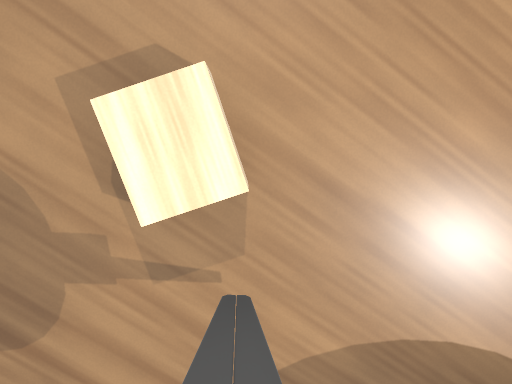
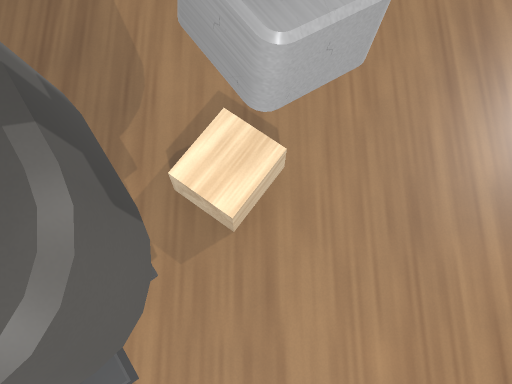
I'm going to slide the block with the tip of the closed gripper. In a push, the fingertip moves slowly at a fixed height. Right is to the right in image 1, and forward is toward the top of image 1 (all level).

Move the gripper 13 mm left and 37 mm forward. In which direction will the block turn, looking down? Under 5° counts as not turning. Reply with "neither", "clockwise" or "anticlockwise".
neither
